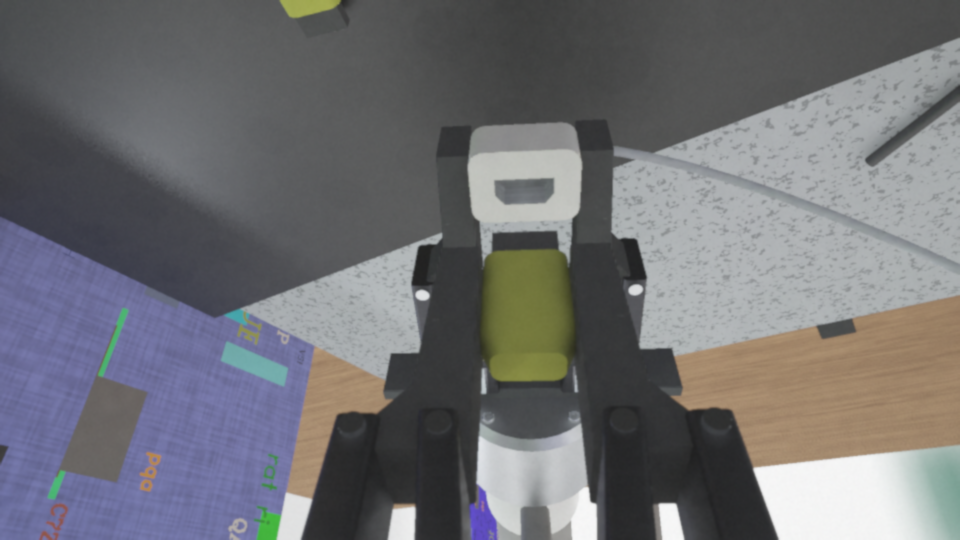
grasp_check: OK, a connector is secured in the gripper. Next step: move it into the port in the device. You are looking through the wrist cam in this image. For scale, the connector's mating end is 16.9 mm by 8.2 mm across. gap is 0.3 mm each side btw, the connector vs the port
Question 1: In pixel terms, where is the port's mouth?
(524,191)
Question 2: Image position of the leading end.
(524,243)
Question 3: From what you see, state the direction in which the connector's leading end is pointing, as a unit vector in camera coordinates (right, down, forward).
[0.04, -0.66, 0.75]
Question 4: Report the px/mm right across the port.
3.4
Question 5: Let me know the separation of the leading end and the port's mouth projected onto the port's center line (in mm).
24.4 mm
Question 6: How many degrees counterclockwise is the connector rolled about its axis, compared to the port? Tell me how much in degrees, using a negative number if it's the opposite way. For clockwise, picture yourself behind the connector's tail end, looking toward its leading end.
0
